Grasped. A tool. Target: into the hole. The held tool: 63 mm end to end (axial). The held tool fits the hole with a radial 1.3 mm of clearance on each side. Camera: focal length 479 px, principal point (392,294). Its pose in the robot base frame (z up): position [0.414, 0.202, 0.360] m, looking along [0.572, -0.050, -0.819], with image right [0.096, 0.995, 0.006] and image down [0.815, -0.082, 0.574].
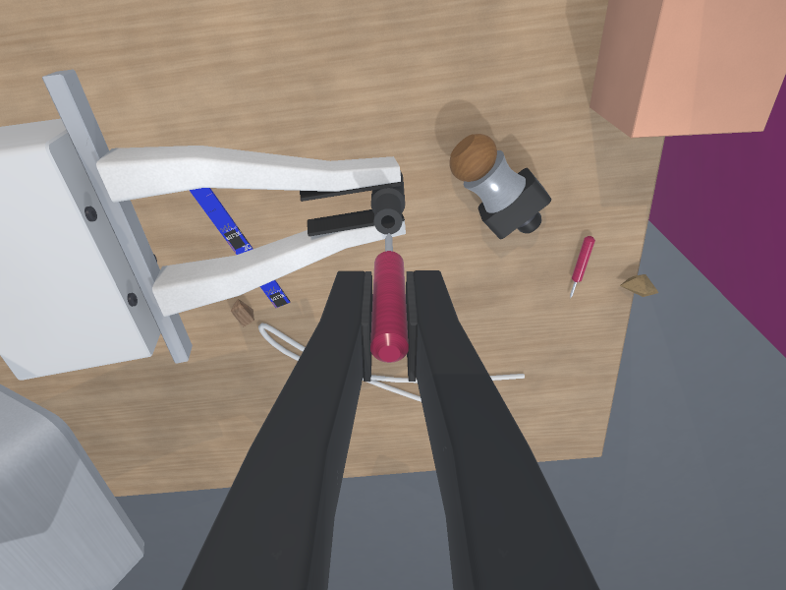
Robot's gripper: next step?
It's lined up and straight, so push it straight in.
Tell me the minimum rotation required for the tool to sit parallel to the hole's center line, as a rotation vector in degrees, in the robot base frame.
[0, 0, 0]
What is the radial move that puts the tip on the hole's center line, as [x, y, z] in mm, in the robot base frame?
[-0.7, -0.2, 0.0]
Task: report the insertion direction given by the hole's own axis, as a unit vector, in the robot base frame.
[0.02, -0.01, -1.00]
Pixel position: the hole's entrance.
(388,222)
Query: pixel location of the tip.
(388,233)
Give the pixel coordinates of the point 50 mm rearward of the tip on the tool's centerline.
(389,320)
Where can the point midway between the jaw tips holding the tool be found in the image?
(389,298)
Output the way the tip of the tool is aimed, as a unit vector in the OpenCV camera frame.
[-0.01, -0.55, 0.83]
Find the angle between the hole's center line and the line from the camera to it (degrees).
25°
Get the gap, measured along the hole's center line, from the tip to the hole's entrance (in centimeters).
0.76 cm
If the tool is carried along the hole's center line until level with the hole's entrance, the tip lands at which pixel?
(388,223)
